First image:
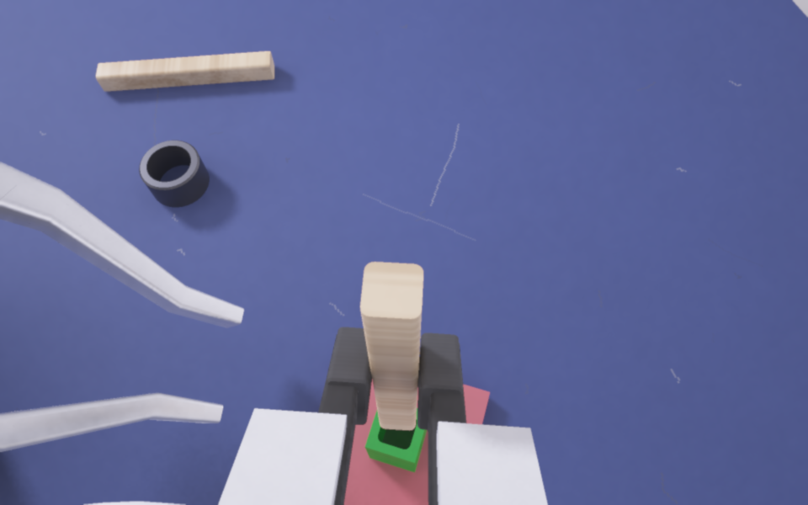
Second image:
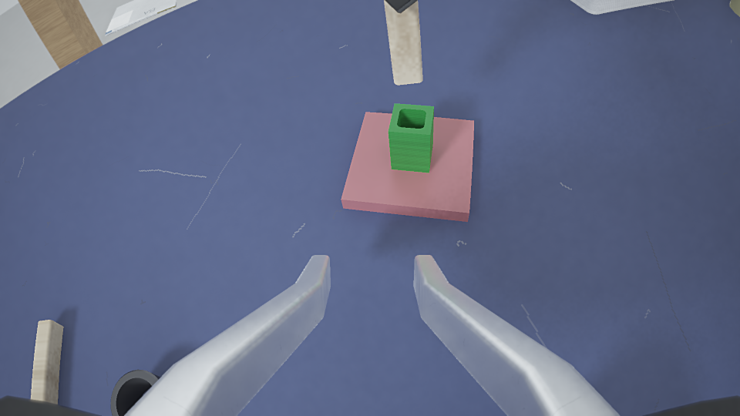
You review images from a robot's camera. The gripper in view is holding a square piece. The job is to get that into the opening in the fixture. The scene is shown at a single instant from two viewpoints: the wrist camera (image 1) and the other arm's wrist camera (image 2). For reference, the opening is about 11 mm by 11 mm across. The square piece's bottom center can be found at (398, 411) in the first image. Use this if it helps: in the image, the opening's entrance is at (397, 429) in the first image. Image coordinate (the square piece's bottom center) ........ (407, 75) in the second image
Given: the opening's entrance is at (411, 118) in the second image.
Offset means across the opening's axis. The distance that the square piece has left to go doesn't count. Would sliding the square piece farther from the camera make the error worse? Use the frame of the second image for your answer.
Yes
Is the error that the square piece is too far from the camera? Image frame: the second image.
Yes
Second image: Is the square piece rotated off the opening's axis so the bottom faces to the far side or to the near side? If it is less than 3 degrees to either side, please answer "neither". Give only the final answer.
neither
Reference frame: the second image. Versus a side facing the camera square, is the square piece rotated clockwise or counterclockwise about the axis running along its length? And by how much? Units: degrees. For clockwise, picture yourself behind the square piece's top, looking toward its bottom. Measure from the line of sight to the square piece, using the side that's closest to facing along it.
3 degrees counterclockwise
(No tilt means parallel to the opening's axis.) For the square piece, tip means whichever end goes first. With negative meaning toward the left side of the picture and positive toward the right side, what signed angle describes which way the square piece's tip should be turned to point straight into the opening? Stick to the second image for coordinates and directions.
-2°
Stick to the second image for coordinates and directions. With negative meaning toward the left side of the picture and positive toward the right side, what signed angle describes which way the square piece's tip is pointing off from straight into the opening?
+2°
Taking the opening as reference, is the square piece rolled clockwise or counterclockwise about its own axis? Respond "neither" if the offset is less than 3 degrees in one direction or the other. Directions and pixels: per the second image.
Counterclockwise
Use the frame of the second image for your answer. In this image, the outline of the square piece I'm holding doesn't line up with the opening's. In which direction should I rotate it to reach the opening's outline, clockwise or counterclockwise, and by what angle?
Clockwise, 14°.
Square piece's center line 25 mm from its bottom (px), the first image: (397, 386)
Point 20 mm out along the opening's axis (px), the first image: (395, 416)
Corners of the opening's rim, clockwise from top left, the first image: (386, 407), (418, 417), (408, 451), (376, 440)
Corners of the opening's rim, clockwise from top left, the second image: (400, 108), (426, 110), (423, 129), (396, 126)
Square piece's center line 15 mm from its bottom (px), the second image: (404, 41)
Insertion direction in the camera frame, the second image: [0.09, 0.55, 0.83]
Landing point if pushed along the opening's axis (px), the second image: (409, 117)
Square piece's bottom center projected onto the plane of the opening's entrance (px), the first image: (400, 426)
